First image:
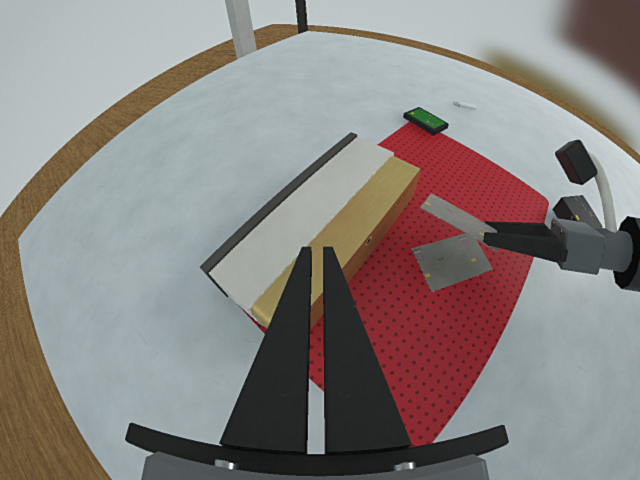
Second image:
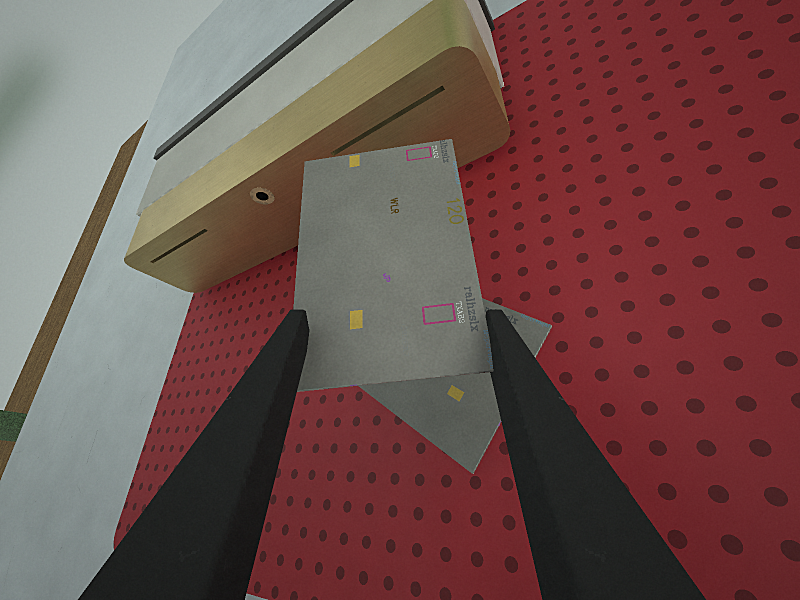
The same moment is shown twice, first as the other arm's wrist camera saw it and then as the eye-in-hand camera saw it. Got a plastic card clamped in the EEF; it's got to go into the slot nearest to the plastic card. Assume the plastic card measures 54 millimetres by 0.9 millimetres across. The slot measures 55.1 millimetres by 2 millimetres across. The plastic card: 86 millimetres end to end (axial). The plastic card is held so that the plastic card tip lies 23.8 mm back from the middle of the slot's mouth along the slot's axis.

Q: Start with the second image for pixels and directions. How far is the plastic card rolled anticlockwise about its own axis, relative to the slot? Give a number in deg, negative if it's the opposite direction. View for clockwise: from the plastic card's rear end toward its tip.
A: -25
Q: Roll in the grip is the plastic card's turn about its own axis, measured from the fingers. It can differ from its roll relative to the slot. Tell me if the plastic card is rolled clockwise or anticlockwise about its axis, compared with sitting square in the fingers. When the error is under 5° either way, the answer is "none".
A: Anticlockwise
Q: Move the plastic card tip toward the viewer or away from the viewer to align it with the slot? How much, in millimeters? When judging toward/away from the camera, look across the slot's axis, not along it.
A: Away, 6.4 mm
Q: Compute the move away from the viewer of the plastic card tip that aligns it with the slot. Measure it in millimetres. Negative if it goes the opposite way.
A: 6.4
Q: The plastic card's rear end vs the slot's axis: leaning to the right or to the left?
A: Right
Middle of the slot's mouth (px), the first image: [404, 194]
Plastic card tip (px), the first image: [426, 199]
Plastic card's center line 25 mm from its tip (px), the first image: [447, 211]
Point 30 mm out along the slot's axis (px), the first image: [429, 207]
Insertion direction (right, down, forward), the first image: [-0.79, -0.49, 0.37]
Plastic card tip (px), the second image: [377, 150]
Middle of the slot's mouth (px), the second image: [383, 123]
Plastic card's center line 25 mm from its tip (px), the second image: [380, 202]
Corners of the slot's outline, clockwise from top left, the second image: [331, 152], [441, 85], [444, 90], [334, 155]
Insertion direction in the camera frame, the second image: [-0.02, -0.87, 0.49]
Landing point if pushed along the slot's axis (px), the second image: [377, 109]
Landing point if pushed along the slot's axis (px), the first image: [406, 189]
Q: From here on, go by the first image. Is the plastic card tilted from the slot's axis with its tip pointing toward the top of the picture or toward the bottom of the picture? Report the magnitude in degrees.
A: 0°
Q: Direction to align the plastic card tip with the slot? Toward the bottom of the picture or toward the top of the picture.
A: Down
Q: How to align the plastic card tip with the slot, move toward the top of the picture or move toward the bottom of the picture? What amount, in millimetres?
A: Down, 6.0 mm
